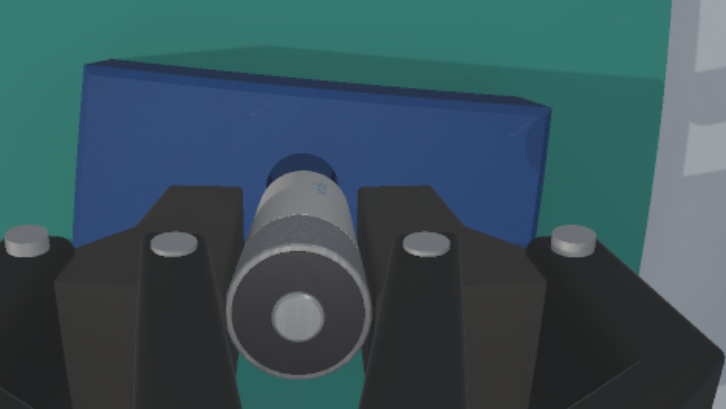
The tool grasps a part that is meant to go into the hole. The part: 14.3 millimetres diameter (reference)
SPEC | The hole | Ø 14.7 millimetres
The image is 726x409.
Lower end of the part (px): [303, 214]
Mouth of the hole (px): [302, 188]
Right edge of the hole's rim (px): [338, 188]
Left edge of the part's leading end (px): [258, 214]
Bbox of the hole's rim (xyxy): [266, 153, 338, 223]
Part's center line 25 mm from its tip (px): [301, 252]
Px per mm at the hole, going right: 5.0
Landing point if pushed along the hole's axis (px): [301, 172]
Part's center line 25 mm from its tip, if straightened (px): [306, 261]

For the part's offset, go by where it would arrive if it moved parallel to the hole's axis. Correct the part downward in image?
Yes

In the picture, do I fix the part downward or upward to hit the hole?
Fix it downward in the picture.

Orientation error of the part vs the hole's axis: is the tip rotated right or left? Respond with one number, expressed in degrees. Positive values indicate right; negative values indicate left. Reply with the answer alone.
1

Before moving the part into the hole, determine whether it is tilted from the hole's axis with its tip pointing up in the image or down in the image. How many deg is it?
2° down

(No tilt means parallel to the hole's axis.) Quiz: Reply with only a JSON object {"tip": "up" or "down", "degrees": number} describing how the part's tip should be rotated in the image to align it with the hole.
{"tip": "up", "degrees": 2}
